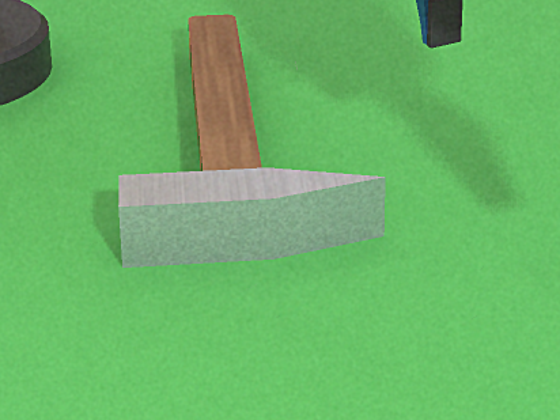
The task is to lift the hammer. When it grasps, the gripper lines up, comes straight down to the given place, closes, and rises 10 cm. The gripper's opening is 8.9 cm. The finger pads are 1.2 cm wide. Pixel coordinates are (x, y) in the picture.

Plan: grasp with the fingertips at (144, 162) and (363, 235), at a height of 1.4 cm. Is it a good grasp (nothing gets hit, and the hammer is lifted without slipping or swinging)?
Yes.
